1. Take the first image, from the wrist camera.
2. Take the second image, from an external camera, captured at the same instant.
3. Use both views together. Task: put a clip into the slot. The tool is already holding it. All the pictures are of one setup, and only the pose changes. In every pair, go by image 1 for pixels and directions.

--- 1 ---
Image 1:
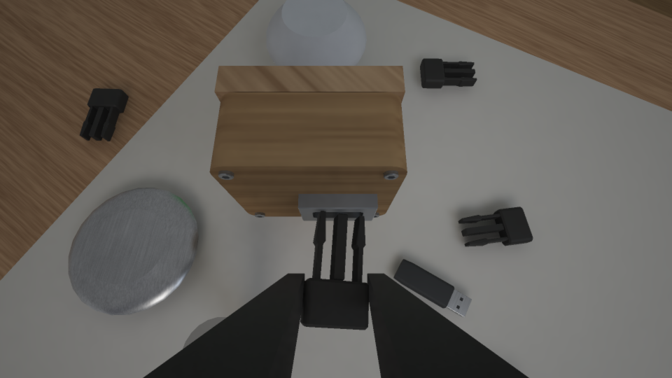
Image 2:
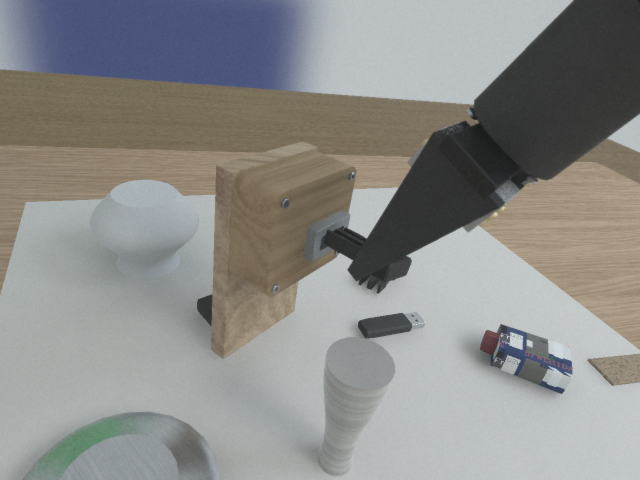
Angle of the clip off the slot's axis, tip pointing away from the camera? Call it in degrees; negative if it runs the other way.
0
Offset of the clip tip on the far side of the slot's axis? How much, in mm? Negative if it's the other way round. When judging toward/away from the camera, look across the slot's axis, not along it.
-2
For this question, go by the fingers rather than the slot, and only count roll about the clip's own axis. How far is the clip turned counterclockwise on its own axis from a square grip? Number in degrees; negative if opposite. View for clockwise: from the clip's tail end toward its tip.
-13
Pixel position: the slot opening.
x=337, y=215
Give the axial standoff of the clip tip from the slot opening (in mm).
1

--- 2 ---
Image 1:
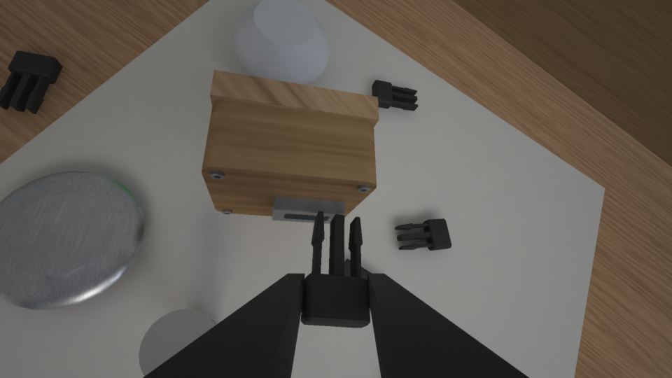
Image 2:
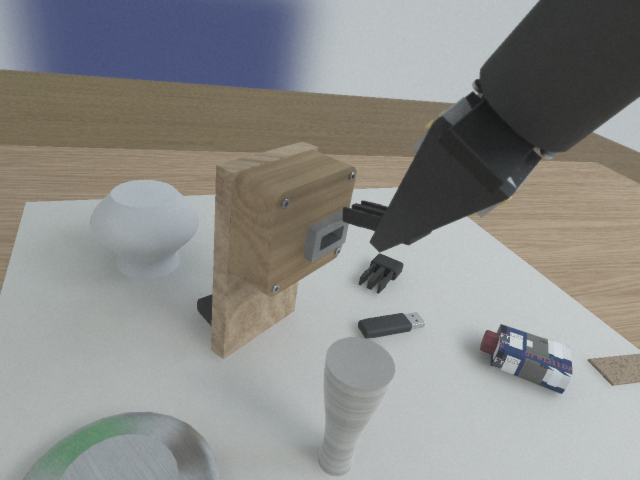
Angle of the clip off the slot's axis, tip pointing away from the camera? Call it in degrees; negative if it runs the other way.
+11
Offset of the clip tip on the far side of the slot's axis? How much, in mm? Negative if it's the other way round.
-12
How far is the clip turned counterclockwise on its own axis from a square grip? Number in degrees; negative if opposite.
-16
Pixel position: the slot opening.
x=306, y=217
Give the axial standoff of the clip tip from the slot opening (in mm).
3

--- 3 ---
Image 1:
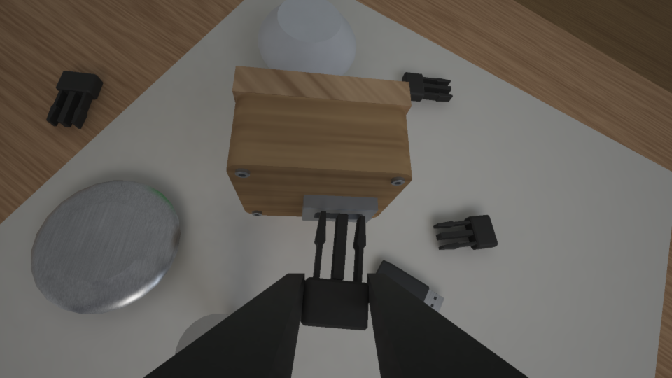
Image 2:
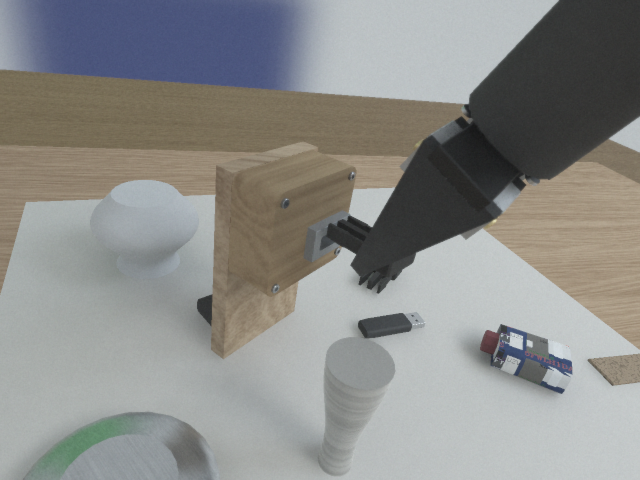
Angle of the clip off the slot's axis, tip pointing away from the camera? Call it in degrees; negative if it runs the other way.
0
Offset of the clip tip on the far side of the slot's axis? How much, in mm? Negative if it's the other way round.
-8
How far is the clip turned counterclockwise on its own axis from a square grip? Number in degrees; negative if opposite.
-9
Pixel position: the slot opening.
x=338, y=216
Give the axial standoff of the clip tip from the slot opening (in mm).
2

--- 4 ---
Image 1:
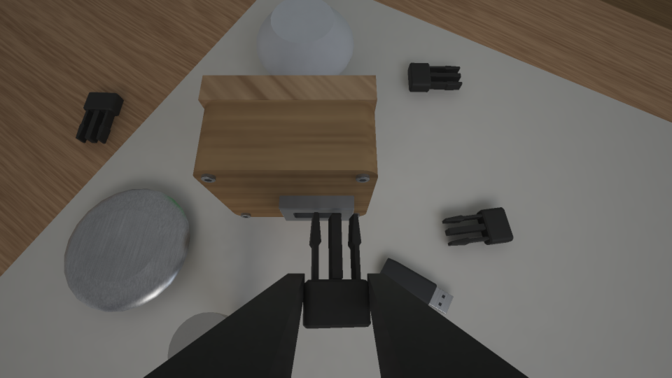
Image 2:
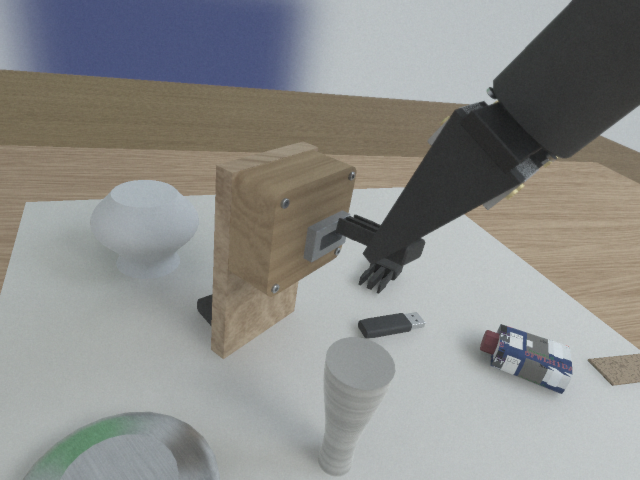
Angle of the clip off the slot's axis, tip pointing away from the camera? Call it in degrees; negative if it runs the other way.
+2
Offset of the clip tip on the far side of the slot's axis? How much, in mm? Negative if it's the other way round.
-8
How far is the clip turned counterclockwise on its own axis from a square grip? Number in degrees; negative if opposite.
-11
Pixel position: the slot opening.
x=317, y=215
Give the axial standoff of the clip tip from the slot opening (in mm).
2

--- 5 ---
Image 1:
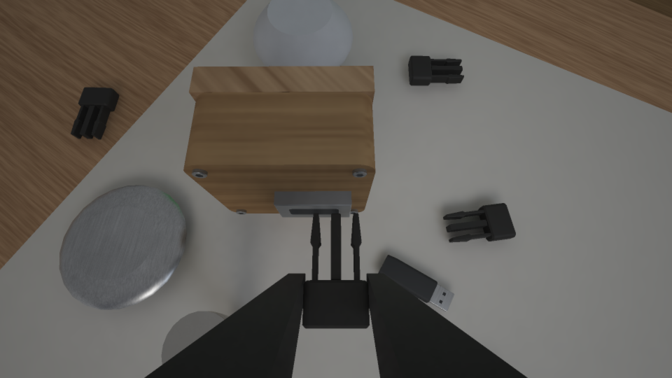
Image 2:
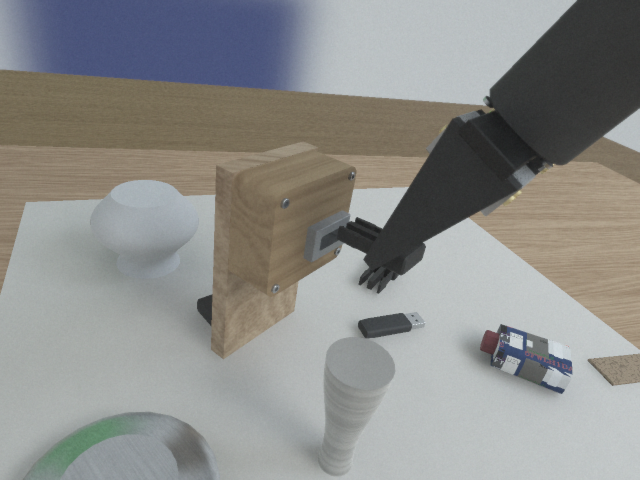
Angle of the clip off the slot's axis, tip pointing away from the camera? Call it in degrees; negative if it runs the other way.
+1
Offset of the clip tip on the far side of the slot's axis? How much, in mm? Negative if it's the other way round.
-5
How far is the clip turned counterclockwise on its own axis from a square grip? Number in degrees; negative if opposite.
0
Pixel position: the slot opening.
x=314, y=211
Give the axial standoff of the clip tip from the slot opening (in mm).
3
